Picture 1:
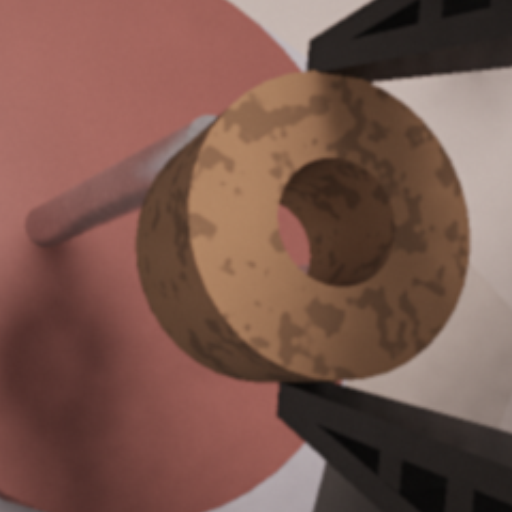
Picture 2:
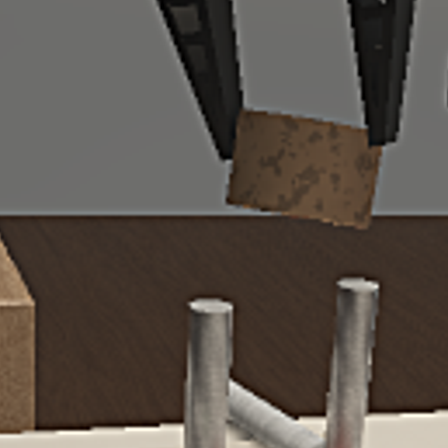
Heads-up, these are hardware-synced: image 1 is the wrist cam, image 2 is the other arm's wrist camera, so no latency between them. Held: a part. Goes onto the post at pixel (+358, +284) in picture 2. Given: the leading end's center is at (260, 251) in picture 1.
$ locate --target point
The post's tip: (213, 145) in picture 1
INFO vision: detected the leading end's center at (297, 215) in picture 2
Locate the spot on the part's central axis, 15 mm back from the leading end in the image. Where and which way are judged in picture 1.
(311, 231)
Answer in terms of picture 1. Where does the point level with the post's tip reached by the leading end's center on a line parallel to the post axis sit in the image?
(209, 265)
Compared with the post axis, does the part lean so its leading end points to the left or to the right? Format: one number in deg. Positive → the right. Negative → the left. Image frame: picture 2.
-5
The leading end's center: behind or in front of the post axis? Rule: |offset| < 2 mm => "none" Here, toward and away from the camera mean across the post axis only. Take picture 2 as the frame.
behind
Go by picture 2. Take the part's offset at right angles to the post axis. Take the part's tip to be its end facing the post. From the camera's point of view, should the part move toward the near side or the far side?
Toward the near side.
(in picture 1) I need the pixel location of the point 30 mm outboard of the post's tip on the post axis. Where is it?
(347, 80)
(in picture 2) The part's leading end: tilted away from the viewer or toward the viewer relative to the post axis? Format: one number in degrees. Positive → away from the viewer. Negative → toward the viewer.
-11
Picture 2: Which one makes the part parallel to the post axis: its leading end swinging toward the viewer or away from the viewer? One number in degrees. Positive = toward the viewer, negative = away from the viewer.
-11
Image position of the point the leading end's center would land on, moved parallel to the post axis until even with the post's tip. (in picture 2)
(293, 269)
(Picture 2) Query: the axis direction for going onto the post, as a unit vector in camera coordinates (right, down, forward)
[-0.08, 0.92, 0.39]
